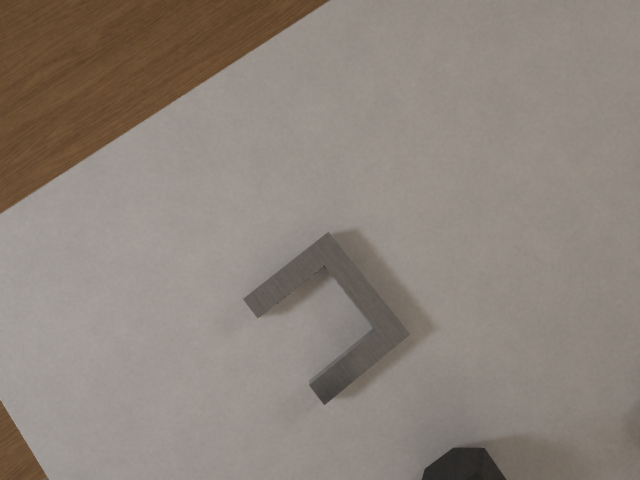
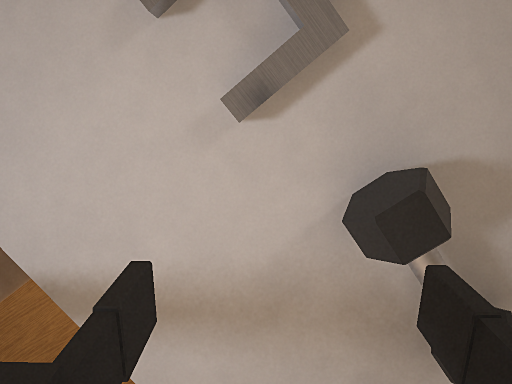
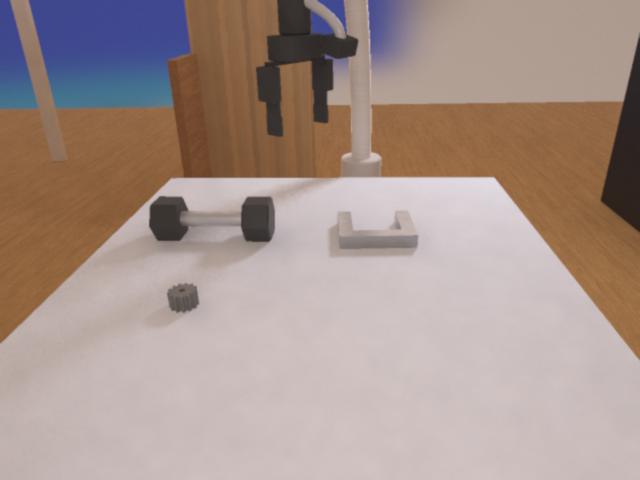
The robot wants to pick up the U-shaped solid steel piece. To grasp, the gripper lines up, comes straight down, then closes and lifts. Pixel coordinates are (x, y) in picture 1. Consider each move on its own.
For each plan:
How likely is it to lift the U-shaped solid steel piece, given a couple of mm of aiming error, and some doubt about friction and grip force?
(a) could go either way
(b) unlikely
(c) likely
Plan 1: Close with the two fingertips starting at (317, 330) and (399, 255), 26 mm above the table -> b
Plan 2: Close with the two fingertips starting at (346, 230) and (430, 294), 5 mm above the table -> b
